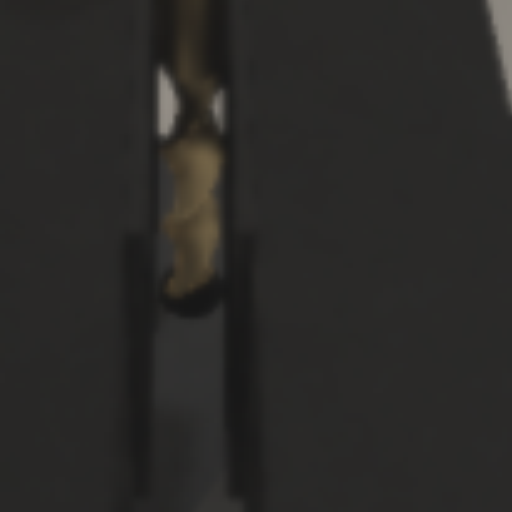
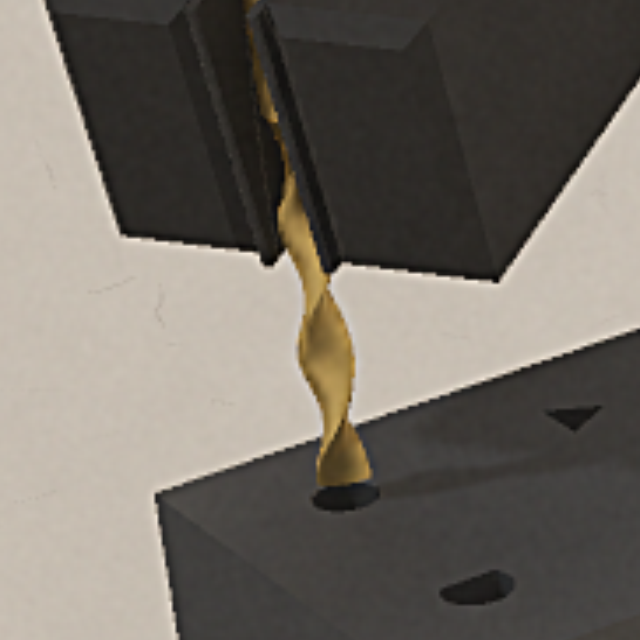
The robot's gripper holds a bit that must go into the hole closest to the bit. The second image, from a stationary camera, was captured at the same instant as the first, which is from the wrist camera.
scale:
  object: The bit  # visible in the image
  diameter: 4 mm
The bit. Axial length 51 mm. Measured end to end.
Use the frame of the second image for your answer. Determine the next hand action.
It's lined up and straight, so slide it straight in.
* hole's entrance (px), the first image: (190, 289)
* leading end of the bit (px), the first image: (189, 279)
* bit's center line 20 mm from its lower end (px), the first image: (190, 132)
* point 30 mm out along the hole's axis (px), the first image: (191, 55)
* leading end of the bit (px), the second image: (343, 479)
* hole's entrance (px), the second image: (345, 495)
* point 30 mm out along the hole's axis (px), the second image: (289, 104)
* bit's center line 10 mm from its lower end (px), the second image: (325, 352)
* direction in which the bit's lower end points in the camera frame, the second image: [0.05, 0.85, 0.53]
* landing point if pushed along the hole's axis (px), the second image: (346, 496)
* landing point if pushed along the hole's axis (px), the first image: (189, 288)
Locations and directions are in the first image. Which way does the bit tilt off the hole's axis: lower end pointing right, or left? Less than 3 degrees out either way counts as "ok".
ok
